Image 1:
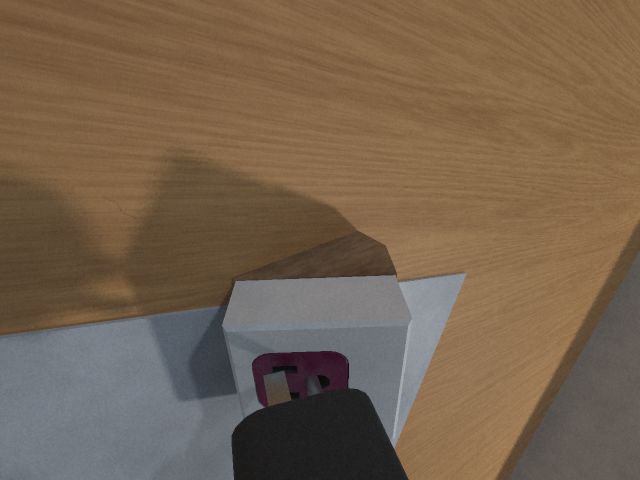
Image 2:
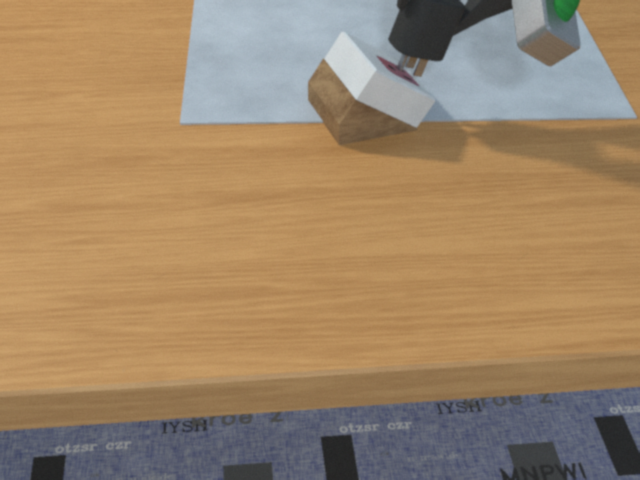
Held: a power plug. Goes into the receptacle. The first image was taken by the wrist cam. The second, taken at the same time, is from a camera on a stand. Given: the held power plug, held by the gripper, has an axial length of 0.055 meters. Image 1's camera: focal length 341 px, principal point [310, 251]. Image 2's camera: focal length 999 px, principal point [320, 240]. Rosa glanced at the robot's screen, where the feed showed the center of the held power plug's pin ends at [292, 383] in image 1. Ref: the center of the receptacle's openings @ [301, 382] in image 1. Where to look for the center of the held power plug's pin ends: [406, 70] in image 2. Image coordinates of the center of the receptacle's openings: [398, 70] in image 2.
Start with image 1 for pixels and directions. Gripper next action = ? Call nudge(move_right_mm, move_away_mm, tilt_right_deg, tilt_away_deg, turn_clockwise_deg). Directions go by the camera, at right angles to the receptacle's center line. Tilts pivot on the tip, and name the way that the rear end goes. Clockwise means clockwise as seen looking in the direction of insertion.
nudge(3.0, 4.2, -14, 1, 0)
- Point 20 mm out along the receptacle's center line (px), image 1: [300, 443]
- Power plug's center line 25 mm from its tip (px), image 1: [313, 465]
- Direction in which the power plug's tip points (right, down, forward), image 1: [-0.26, -0.49, 0.83]
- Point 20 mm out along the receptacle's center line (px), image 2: [414, 46]
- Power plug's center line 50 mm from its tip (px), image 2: [434, 2]
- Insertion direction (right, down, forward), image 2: [-0.53, 0.77, 0.36]
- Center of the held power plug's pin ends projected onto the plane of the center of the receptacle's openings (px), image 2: [403, 75]
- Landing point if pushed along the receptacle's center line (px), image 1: [292, 373]
